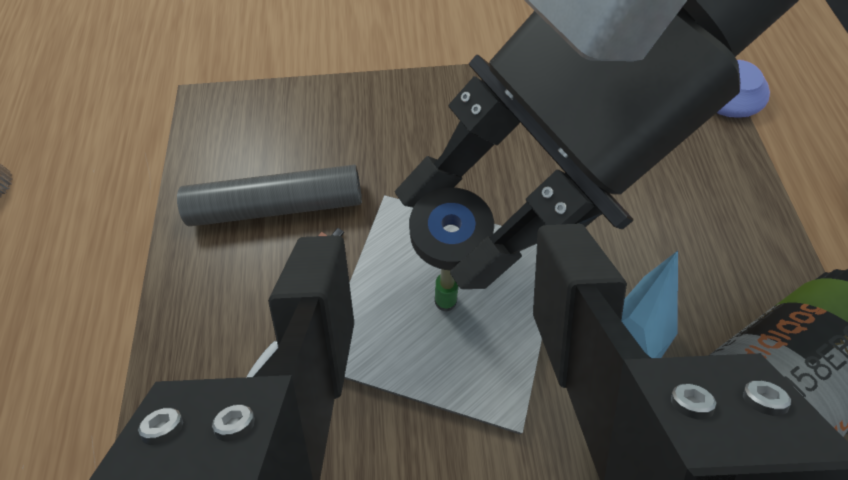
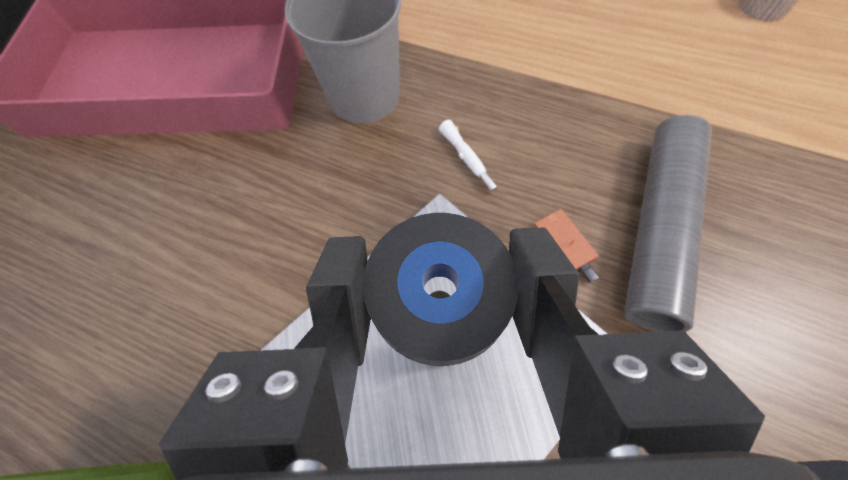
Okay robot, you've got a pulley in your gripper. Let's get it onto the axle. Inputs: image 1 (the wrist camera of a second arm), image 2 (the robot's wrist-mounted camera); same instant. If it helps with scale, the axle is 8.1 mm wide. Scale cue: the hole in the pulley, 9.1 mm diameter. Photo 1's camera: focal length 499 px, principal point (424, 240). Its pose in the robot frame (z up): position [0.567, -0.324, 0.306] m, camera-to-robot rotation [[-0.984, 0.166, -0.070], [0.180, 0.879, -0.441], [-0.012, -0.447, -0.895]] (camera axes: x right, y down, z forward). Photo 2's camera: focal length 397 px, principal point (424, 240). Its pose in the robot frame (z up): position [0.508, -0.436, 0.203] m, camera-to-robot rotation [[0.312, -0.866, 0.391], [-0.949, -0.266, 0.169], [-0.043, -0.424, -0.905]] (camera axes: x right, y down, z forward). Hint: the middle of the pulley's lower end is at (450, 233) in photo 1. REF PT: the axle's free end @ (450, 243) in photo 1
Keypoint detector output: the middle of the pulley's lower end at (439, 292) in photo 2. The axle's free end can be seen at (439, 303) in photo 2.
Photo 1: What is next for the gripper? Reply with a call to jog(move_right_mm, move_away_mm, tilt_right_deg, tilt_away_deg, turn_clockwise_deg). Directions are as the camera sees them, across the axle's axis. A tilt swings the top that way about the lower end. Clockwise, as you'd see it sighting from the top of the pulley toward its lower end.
jog(0.1, -0.1, 0, -1, 0)
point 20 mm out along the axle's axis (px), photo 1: (451, 223)
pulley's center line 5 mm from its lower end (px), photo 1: (451, 228)
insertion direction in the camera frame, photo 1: [0.01, 0.45, 0.89]
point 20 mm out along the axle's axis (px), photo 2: (439, 281)
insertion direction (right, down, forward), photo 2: [0.04, 0.42, 0.90]
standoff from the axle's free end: 10.4 mm
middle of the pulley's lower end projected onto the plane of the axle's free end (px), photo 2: (440, 303)
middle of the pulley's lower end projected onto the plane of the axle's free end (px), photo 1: (450, 243)
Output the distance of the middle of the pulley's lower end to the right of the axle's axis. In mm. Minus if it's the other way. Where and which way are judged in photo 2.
0.1
